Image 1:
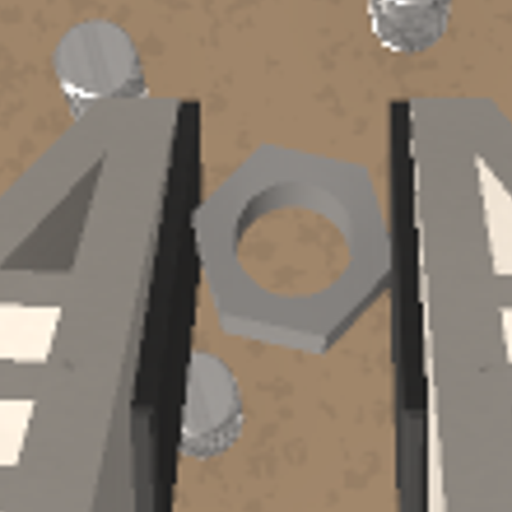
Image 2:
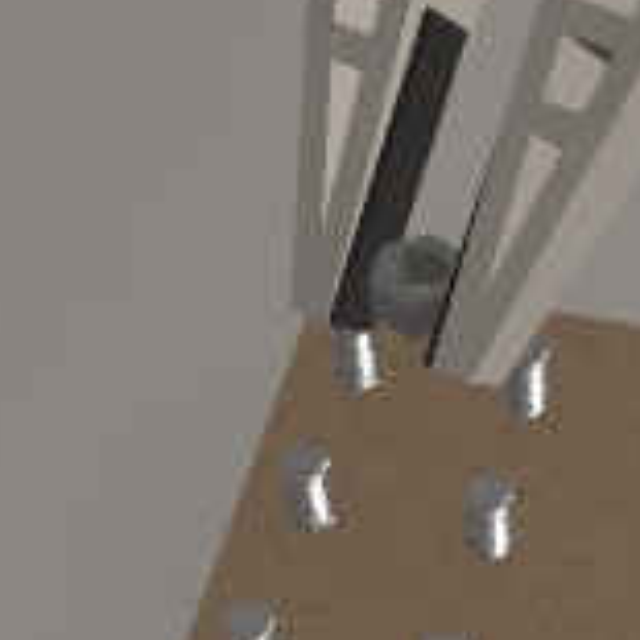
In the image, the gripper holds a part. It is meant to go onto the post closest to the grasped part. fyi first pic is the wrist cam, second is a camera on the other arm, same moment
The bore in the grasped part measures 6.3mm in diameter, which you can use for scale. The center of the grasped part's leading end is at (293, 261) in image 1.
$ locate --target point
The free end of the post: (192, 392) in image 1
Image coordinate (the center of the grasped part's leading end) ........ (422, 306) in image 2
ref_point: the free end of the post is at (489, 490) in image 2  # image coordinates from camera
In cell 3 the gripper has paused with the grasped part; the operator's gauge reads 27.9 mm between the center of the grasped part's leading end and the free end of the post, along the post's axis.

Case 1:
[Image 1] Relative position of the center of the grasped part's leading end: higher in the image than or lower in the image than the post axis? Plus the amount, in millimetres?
higher, 2.2 mm

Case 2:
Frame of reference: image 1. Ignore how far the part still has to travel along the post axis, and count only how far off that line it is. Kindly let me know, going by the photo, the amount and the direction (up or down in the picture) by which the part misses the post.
Up, 2.2 mm
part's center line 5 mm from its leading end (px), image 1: (294, 239)
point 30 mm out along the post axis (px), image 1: (157, 291)
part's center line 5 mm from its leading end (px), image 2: (419, 269)
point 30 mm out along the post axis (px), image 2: (491, 302)
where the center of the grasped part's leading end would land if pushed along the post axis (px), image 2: (429, 480)
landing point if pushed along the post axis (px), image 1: (302, 360)

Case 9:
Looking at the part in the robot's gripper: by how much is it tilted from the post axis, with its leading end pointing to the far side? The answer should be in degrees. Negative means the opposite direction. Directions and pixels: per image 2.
-1

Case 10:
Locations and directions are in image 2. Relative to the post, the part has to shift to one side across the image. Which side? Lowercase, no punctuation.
right
